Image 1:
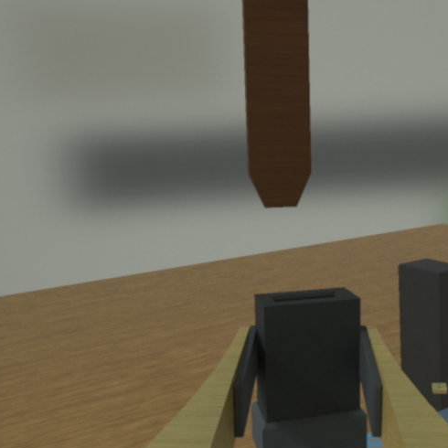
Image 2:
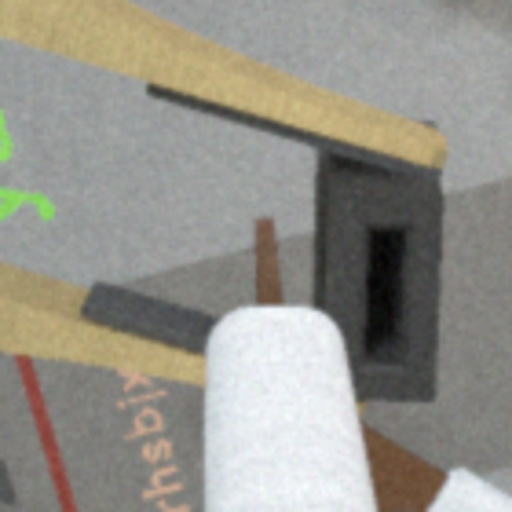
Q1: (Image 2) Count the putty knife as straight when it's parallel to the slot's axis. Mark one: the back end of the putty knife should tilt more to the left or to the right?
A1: left

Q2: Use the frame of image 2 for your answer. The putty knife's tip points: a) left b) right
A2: a

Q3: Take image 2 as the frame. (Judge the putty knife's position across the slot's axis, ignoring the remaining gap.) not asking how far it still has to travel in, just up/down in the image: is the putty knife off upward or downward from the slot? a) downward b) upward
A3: b

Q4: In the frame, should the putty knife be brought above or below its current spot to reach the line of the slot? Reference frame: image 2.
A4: Below

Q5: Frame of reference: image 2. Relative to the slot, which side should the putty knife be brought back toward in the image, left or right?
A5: Right
